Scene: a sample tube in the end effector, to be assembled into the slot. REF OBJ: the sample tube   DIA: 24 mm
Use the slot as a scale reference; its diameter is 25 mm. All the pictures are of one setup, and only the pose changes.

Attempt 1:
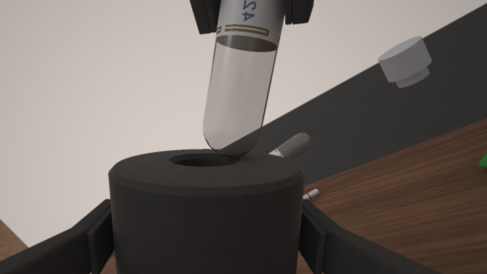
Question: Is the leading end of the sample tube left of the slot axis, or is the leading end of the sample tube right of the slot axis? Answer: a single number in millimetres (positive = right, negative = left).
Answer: +9.3
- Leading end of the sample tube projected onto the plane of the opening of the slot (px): (226, 157)
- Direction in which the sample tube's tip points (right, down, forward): [-0.15, 0.96, 0.24]

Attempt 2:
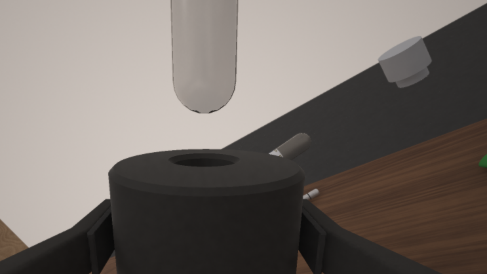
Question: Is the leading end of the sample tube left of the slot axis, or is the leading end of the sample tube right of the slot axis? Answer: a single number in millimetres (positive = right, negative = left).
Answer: 0.0
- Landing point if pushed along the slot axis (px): (204, 159)
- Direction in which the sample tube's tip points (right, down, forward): [0.00, 0.97, 0.25]

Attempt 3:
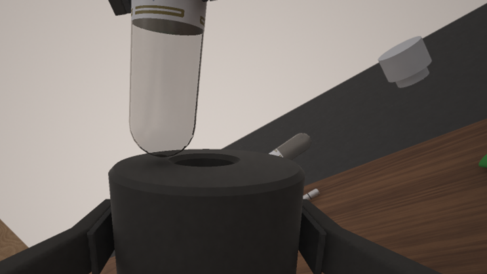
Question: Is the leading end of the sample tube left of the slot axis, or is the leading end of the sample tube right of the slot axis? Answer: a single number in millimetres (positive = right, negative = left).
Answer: -16.9
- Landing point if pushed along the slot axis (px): (161, 162)
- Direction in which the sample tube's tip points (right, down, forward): [-0.10, 0.95, 0.29]

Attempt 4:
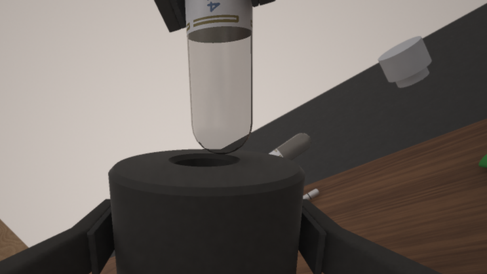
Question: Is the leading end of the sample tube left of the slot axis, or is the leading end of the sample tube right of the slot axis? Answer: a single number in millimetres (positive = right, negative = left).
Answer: +7.3
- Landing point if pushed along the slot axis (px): (222, 159)
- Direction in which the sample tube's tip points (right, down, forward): [0.04, 0.97, 0.23]

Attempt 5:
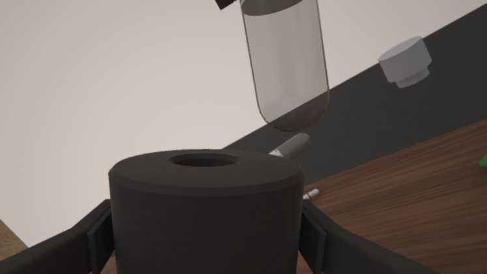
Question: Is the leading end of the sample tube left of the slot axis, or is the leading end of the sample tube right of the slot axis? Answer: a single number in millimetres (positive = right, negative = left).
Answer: +34.0
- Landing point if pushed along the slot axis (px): (294, 165)
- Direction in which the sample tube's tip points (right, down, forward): [0.20, 0.97, 0.15]

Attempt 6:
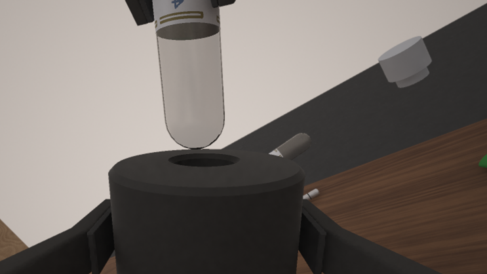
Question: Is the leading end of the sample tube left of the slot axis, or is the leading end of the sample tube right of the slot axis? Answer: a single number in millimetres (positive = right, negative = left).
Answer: -2.9
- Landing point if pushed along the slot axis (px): (197, 158)
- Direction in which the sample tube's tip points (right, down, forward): [0.07, 0.97, 0.23]
